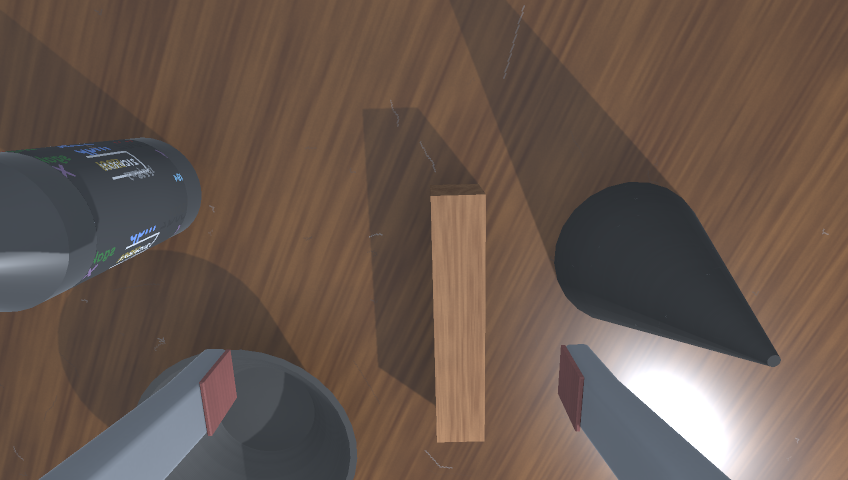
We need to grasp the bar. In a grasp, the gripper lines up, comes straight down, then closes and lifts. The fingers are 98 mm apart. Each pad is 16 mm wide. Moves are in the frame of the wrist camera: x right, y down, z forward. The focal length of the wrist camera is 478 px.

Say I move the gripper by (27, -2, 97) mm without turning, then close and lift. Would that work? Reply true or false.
true

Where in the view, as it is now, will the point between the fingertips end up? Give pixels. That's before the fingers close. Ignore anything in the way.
(460, 313)

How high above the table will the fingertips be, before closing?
18 mm

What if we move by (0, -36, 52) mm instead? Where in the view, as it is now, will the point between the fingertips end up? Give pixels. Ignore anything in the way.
(403, 248)

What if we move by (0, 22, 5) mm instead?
(397, 436)

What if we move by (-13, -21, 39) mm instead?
(369, 287)

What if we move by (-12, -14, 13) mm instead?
(361, 317)

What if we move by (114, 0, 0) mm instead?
(773, 371)

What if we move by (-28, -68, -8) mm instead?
(296, 141)

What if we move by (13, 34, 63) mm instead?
(434, 409)
